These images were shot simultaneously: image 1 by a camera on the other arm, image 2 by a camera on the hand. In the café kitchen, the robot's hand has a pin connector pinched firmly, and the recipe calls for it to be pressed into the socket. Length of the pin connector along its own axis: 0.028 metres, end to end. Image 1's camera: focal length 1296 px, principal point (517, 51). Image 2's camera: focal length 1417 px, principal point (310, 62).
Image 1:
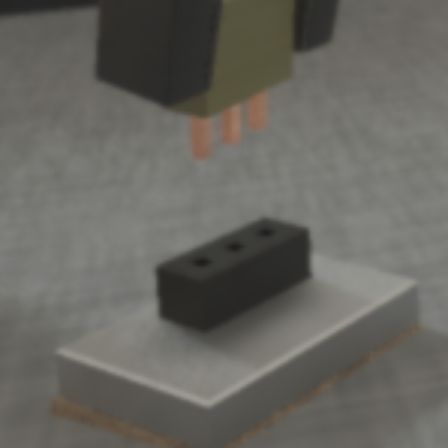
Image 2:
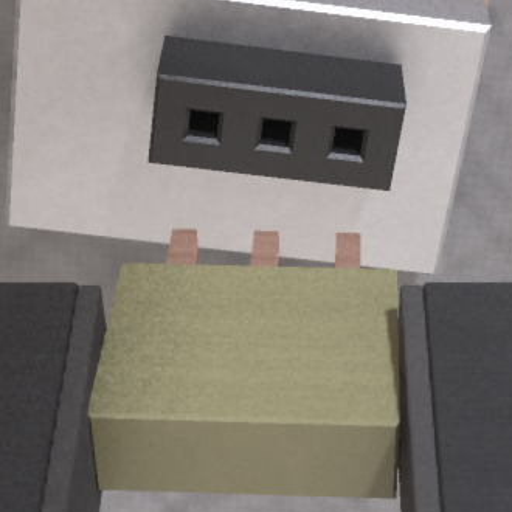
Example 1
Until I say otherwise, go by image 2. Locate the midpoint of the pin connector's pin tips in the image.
(266, 240)
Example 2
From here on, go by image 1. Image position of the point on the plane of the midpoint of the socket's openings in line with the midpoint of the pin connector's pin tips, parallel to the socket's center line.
(236, 246)
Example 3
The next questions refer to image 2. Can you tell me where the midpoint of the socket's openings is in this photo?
(275, 135)
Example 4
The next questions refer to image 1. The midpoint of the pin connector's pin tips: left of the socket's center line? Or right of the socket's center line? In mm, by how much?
0 mm
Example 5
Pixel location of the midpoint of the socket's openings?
(235, 245)
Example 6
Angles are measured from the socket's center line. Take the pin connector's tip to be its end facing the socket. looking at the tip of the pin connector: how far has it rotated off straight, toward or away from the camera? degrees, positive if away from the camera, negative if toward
+5.1°
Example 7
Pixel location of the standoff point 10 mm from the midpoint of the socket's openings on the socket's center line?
(231, 191)
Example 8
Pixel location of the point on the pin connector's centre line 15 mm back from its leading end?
(230, 59)
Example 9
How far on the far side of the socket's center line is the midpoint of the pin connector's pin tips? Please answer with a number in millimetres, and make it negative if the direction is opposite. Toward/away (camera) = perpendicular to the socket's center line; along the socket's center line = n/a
-1
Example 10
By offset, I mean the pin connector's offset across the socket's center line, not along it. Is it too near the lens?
Yes
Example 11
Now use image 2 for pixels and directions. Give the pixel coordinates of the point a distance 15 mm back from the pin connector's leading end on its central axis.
(255, 348)
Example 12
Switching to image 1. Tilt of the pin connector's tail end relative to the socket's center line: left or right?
Right
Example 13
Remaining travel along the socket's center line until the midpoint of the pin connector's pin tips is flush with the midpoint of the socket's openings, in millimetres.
19 mm
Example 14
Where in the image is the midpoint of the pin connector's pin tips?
(230, 141)
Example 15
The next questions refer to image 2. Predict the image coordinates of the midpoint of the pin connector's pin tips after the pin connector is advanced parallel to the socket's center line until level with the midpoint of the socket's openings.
(271, 141)
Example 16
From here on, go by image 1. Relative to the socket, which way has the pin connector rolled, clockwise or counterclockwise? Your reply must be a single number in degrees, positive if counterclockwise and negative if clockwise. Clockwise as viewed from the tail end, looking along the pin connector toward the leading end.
7.9
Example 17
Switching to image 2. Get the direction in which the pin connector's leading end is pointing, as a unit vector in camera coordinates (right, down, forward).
[0.04, -0.53, 0.85]
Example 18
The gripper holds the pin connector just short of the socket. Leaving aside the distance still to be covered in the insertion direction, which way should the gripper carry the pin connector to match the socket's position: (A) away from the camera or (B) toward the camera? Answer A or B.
B
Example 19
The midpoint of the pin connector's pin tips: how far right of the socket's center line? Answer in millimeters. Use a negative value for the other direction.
0
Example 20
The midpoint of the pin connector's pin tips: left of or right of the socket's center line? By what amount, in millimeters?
0 mm
